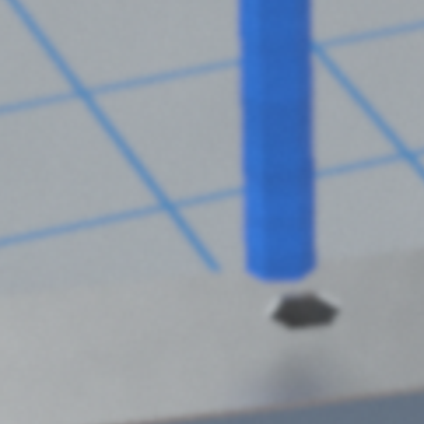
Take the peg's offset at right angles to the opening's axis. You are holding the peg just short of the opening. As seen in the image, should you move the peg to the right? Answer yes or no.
Yes

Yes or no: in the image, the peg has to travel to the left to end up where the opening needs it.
No

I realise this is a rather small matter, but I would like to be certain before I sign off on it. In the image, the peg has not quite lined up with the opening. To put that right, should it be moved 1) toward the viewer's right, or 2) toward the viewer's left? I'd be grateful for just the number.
1

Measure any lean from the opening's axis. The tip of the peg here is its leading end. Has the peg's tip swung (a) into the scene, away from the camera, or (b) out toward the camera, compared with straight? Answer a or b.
b

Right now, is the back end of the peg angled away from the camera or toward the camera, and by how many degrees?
Away from the camera, 8 degrees

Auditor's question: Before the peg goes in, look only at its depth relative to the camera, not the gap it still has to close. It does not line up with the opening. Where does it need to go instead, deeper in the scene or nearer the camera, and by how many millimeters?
Deeper in the scene, 5 mm

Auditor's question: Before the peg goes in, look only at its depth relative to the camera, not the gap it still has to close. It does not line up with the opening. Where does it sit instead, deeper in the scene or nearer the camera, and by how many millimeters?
Nearer the camera, 5 mm
